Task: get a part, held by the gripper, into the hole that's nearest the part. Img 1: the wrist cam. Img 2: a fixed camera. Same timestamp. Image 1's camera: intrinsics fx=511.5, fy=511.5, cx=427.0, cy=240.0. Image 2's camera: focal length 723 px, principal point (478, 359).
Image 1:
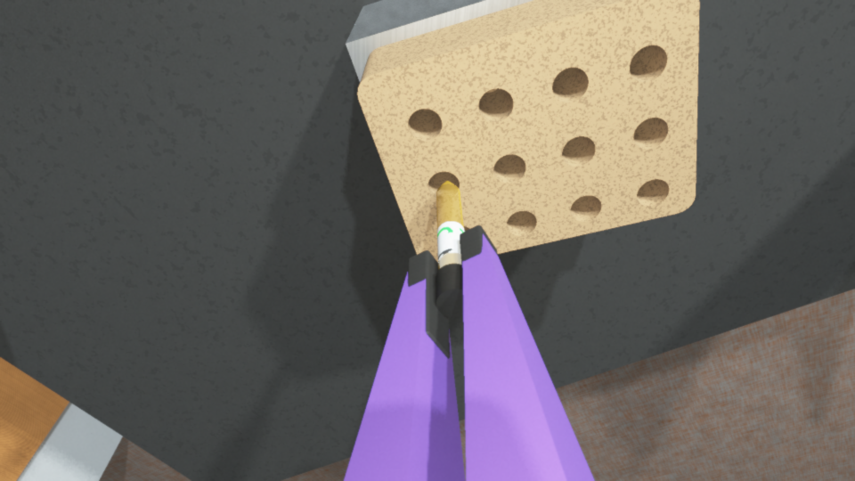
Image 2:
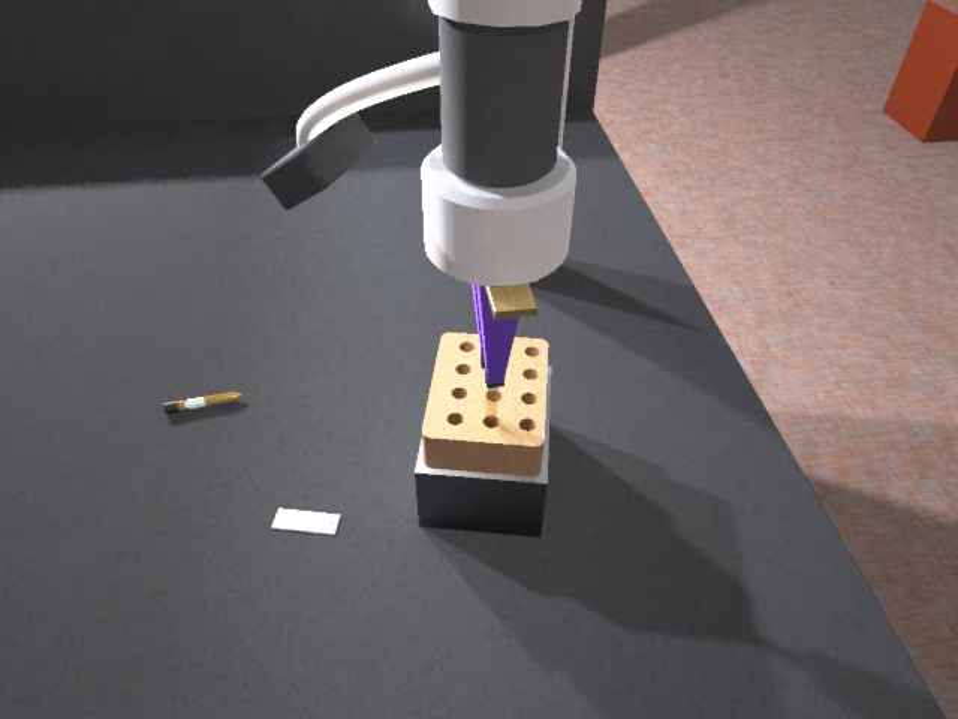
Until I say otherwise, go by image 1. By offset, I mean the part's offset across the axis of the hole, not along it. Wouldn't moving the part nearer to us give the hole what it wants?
No
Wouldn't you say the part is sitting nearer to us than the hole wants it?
Yes
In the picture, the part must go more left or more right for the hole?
More left
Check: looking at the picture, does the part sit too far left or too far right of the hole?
Too far right
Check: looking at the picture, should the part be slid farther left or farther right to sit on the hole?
Farther left
